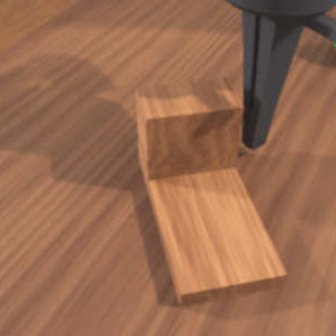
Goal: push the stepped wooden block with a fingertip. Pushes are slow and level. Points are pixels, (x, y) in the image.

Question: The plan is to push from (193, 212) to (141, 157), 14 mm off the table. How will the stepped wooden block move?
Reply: It slides, and turns clockwise by about 25° (seen from above).
